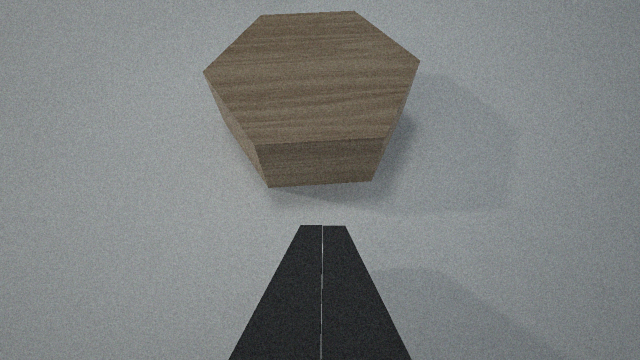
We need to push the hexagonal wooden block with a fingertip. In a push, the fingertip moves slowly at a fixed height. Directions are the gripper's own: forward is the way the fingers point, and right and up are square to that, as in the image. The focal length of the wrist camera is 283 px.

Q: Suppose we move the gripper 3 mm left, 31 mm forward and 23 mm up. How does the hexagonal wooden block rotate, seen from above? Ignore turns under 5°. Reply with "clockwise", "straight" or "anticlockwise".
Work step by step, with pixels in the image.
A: The push goes from (322, 238) to (317, 137).
In the image, it goes mostly up.
The center of mass is at (313, 94).
The push's line passes through the center of mass.
Pushing up, through the center of mass, slides it with almost no turn.
Answer: straight

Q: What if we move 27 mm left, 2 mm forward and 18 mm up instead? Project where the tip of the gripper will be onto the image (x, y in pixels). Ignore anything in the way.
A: (229, 179)
